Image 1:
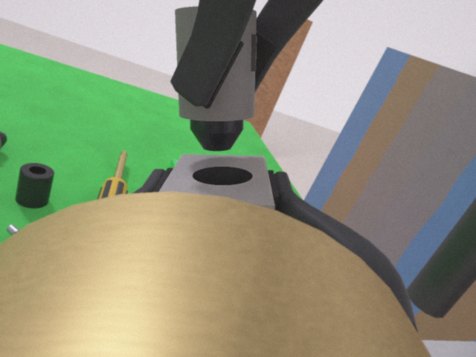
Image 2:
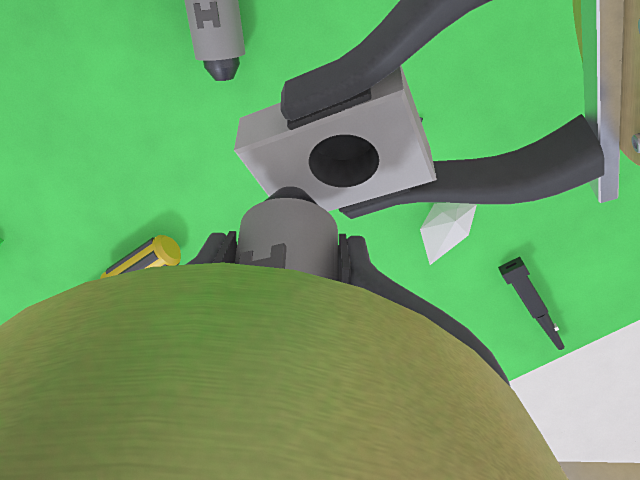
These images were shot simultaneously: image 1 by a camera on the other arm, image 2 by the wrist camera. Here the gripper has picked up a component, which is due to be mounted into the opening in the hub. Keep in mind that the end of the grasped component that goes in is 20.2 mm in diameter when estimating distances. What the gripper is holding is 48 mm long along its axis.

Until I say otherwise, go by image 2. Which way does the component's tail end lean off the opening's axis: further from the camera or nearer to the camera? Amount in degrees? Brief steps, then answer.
If it were straight, the component would be seen about 47° from end-on
It's seen about 47° from end-on
Its tail end leans 47 - 47 = 0°
Answer: 0 deg
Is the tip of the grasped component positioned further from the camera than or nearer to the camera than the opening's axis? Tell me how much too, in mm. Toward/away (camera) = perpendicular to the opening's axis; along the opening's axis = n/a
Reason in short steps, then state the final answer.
Image 2: tip at [291, 199], opening at [343, 162]
Image 1: tip at [217, 147], opening at [222, 175]
Let g be the gap along the axis, d the offset away from image 2's camera, and s the offset to the right in image 2
s ≈ -15.3 mm
In image 2 it looks 10.3 mm out along the axis: 0.67 g + 0.74 d + 0.06 s = 10.3
In image 1 it looks 10.5 mm out along the axis: 0.95 g + 0.15 d - 0.27 s = 10.5
Solving: g = 5.0 mm, d = 10.6 mm
Answer: further, 10.6 mm
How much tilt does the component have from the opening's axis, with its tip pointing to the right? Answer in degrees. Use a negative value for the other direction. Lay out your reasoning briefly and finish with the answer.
Tip at [291, 199]
20 mm back along its center line: [287, 252]
If it were straight, that would be at [287, 251]
The difference has a component of 0.3 px to the left
At about 3.63 px/mm, that's 0.3 / 3.63 = 0.1 mm
Its tail end leans asin(0.1 / 20) = 0° that way
Answer: 0
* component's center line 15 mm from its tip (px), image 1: [216, 108]
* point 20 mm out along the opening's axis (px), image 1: [222, 116]
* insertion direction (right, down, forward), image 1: [-0.02, 0.95, 0.32]
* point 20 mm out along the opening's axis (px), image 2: [345, 213]
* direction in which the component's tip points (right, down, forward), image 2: [0.02, -0.79, 0.62]
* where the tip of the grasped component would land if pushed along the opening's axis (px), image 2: [292, 187]
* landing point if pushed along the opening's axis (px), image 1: [217, 160]
